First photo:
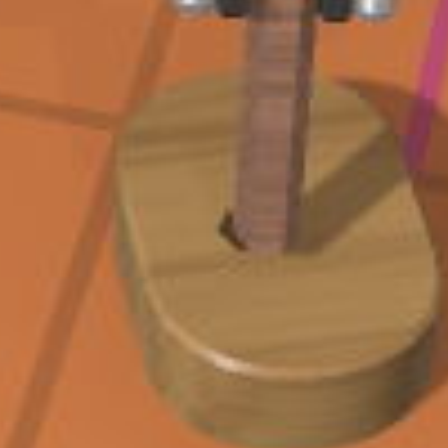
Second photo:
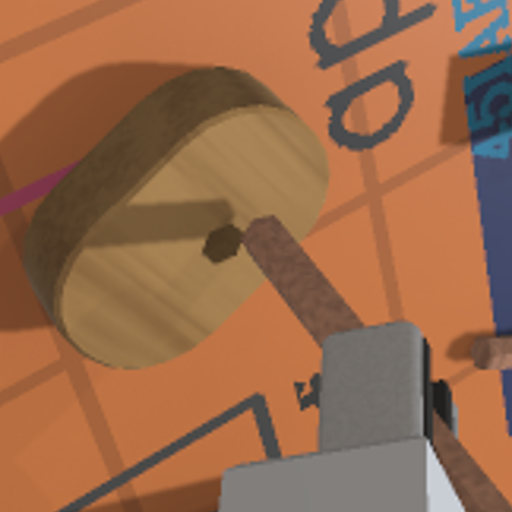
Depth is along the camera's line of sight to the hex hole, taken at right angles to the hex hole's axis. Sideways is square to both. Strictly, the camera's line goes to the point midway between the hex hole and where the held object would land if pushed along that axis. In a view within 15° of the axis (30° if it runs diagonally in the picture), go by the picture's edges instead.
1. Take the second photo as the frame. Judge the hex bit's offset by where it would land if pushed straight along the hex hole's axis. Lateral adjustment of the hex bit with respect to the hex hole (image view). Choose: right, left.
Left
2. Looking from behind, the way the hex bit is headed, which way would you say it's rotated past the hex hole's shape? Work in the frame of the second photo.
Clockwise.
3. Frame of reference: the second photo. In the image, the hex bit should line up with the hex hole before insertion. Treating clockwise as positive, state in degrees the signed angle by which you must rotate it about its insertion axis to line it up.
-13°
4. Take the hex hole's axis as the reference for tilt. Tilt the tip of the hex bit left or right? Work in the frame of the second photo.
Left
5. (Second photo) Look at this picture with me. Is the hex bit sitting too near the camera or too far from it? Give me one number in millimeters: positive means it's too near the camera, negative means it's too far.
+0.7 mm
